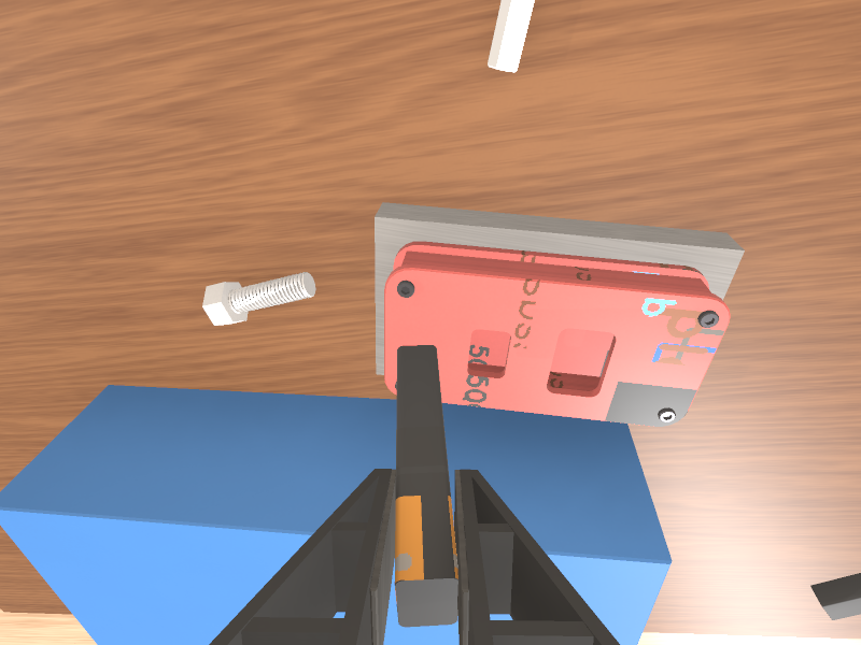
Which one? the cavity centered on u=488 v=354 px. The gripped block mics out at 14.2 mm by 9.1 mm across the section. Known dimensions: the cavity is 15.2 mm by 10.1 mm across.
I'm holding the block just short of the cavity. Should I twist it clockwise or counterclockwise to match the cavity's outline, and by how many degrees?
Clockwise, 4 degrees.
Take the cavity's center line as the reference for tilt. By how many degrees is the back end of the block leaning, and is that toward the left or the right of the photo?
9°, toward the right.
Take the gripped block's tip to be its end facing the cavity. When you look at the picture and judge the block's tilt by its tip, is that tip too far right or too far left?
The tip is too far left.
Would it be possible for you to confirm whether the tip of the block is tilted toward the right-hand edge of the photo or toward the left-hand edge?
It is tilted toward the left-hand edge.
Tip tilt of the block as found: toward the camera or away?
As found, the tip is tilted 2° toward the camera.
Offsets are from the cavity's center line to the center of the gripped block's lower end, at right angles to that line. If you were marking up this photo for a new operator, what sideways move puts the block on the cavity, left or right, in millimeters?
Right, 17 mm
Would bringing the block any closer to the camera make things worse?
Yes
